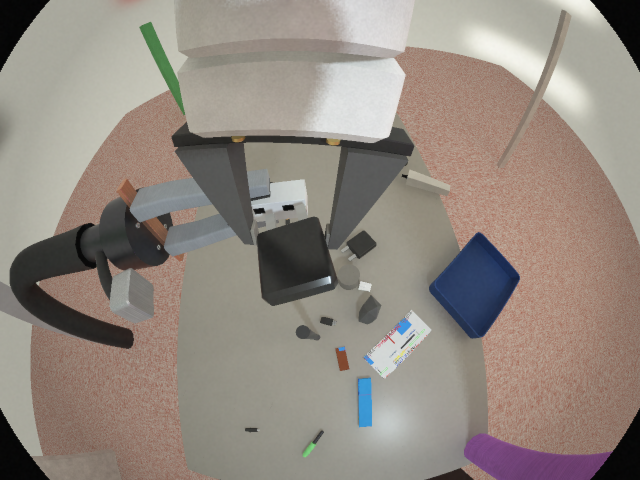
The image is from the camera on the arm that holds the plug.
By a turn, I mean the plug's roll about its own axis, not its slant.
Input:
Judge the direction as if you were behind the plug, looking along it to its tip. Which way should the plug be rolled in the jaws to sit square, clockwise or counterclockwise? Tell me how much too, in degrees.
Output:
Clockwise, 15 deg
